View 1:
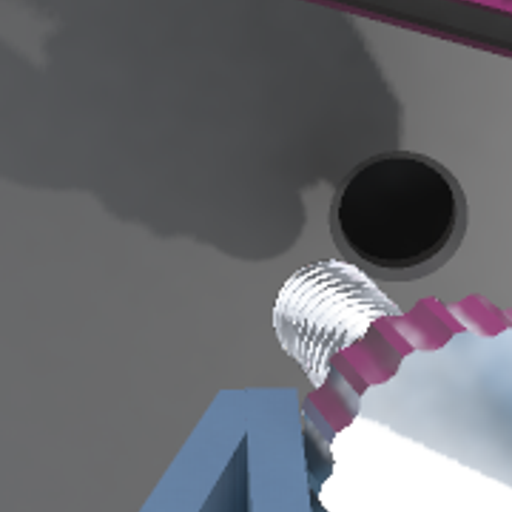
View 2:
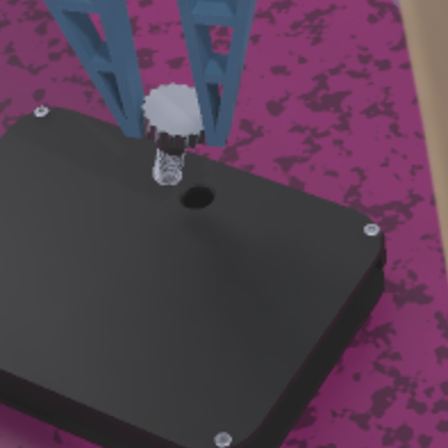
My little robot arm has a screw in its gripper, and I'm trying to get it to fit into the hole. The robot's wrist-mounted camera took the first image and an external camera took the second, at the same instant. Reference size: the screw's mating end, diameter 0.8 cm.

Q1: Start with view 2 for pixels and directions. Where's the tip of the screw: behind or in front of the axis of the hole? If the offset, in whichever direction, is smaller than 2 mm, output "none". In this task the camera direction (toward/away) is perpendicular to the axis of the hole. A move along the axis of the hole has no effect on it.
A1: none
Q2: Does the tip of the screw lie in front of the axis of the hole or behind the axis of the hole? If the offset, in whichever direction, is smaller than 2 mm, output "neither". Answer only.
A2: neither
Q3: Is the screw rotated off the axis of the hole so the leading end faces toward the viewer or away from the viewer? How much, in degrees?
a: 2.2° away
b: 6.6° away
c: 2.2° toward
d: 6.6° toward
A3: b
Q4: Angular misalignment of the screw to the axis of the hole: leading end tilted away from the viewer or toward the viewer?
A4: Away
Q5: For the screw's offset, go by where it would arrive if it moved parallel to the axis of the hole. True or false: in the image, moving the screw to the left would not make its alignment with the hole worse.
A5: False
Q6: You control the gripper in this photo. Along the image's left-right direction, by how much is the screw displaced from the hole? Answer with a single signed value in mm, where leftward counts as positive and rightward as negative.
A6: +7.1 mm
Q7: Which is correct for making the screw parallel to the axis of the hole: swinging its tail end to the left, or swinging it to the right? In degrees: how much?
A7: 14.2° left
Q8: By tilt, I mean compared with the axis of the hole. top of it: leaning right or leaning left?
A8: right
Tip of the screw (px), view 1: [323, 309]
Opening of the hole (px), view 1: [398, 217]
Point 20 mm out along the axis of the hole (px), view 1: [427, 319]
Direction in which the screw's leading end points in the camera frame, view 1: [-0.27, -0.24, 0.93]
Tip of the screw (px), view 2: [167, 176]
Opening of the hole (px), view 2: [197, 195]
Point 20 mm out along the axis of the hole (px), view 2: [187, 145]
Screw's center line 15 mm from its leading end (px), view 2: [173, 140]
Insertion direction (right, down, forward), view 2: [0.04, 0.68, 0.73]
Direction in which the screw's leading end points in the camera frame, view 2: [-0.23, 0.63, 0.74]
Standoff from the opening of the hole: 10.3 mm
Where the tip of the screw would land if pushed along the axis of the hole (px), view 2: [172, 201]
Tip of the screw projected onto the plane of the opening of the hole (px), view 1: [315, 257]
